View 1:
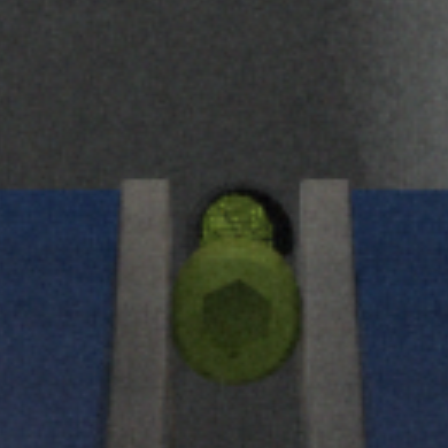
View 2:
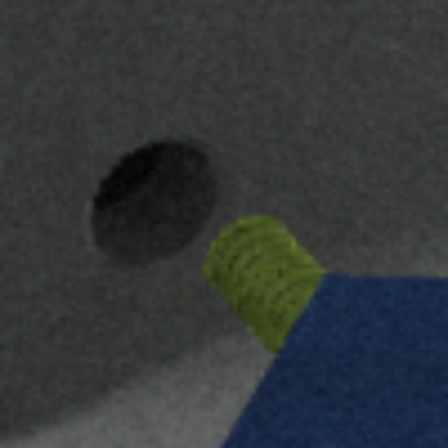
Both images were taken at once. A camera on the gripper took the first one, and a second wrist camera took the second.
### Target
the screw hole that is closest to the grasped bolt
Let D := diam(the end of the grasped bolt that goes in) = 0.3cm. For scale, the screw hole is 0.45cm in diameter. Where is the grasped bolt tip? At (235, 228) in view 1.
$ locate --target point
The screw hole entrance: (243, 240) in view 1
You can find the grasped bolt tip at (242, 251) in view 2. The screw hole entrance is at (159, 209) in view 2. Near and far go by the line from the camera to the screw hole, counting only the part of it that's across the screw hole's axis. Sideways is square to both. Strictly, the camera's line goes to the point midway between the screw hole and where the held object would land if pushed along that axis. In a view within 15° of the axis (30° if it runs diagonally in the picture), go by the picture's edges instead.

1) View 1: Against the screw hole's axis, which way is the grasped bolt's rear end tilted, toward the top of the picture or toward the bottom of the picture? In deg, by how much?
Up, 3.5 degrees

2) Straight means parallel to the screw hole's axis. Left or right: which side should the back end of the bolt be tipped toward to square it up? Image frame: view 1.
Left

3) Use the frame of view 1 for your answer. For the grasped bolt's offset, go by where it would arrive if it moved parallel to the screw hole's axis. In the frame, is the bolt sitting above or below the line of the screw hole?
Above

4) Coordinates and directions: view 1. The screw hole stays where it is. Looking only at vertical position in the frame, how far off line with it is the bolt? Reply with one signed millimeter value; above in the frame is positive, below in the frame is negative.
+1 mm

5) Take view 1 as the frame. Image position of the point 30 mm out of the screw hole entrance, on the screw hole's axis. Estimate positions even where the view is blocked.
(148, 444)

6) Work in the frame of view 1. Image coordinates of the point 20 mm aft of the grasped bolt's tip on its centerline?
(235, 315)

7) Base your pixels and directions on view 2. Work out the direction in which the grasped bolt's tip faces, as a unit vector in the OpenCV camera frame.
[-0.57, -0.42, 0.71]

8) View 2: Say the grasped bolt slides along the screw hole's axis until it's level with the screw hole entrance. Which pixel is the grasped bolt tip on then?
(194, 199)

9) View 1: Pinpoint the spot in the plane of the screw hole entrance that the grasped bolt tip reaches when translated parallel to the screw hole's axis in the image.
(243, 212)

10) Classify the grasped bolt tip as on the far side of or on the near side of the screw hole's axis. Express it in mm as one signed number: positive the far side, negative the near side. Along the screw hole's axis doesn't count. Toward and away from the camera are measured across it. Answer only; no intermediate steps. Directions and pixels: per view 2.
1
